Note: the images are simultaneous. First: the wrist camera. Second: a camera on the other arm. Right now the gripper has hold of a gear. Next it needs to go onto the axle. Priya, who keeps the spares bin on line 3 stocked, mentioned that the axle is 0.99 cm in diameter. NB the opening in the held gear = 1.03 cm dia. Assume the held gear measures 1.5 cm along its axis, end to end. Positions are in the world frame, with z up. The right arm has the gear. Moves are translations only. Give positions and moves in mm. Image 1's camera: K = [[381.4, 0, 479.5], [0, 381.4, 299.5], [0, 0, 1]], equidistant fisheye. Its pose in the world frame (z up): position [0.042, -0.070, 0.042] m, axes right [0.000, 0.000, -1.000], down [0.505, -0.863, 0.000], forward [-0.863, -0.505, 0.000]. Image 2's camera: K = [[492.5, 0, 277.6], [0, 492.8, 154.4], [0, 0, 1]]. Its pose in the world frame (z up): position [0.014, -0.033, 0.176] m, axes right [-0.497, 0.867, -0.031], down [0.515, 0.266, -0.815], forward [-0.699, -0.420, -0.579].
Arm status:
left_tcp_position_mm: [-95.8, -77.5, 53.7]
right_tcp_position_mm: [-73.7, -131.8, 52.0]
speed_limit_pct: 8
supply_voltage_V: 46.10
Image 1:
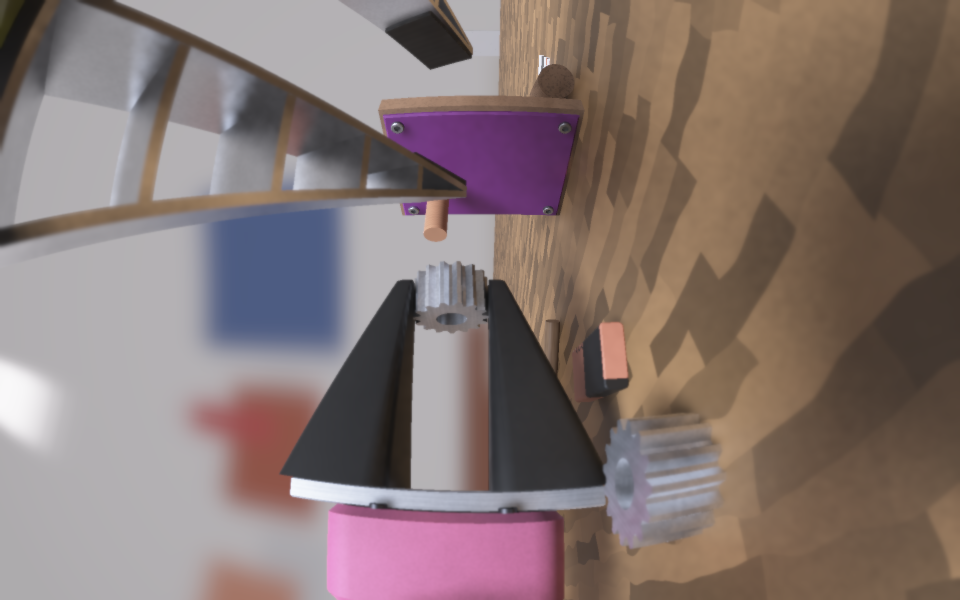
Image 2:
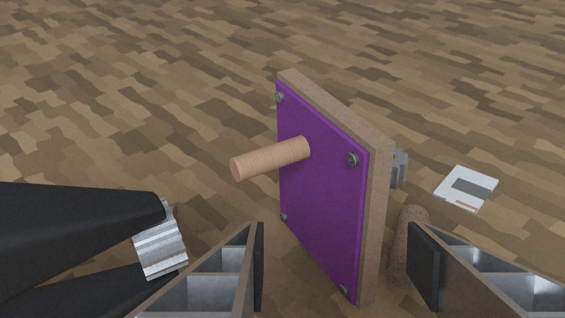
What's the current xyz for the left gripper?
[-95.8, -77.5, 53.7]
